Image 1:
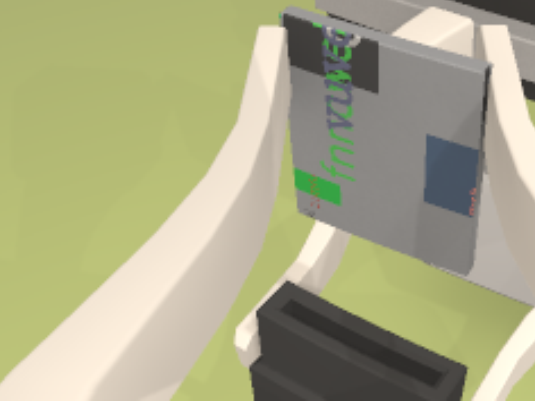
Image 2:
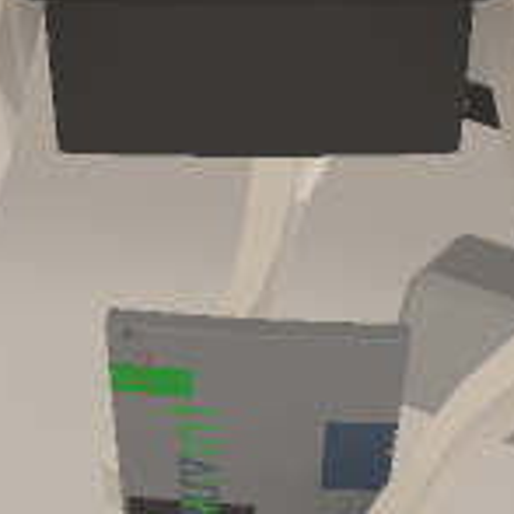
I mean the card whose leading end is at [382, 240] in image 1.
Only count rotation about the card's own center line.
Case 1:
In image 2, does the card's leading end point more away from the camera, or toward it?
toward
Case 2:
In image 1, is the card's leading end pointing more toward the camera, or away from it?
away
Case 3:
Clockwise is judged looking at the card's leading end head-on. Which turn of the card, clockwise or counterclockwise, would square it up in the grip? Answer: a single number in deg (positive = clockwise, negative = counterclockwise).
28
